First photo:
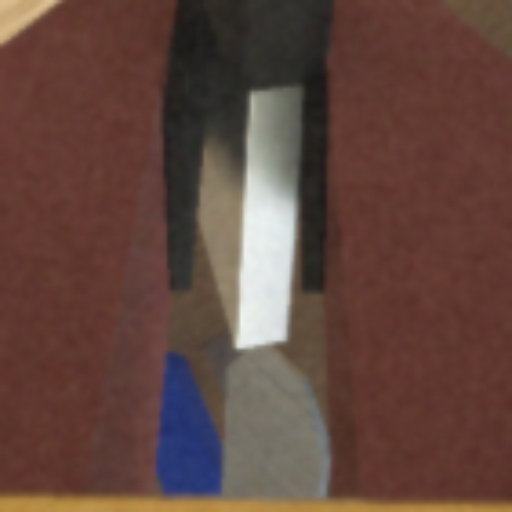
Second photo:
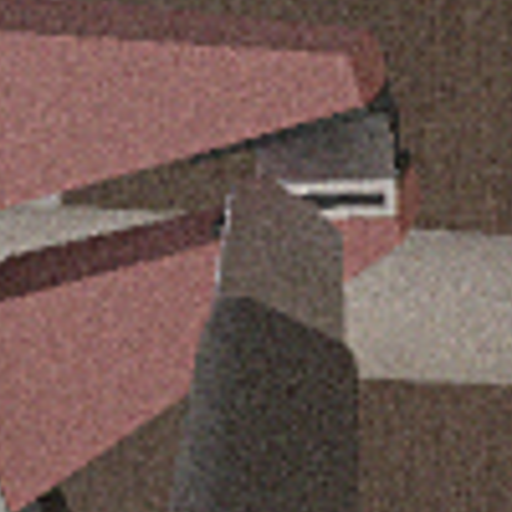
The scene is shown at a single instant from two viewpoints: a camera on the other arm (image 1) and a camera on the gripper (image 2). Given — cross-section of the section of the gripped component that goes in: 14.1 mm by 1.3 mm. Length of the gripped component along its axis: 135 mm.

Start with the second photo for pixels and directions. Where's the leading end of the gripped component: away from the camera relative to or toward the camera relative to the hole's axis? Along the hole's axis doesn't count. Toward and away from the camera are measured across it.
Toward
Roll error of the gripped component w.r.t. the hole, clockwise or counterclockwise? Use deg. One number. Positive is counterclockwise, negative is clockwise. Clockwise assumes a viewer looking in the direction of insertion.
-29.4
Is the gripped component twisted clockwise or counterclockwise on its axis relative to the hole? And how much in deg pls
Clockwise, 29.4°
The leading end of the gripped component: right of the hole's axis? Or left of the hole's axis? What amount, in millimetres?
Left, 4.8 mm
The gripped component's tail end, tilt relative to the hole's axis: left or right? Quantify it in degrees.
0.0°
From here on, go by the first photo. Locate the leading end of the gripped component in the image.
(282, 358)
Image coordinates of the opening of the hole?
(239, 273)
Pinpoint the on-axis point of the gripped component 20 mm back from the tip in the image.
(272, 473)
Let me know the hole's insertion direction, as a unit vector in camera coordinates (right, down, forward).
[0.03, -0.82, -0.57]
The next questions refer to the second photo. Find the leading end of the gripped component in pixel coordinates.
(287, 192)
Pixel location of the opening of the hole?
(326, 200)
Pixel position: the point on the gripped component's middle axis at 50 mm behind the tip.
(278, 335)
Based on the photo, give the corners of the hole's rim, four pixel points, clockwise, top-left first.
(266, 194), (385, 190), (385, 207), (266, 210)
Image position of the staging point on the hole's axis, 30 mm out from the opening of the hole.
(326, 276)
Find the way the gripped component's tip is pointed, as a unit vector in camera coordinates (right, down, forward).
[0.04, -0.40, 0.91]
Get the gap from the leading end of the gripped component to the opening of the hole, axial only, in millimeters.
8.3 mm
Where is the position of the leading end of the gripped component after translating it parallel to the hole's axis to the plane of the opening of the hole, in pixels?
(288, 173)
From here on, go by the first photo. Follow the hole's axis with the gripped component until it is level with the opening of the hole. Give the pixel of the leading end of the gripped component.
(286, 304)
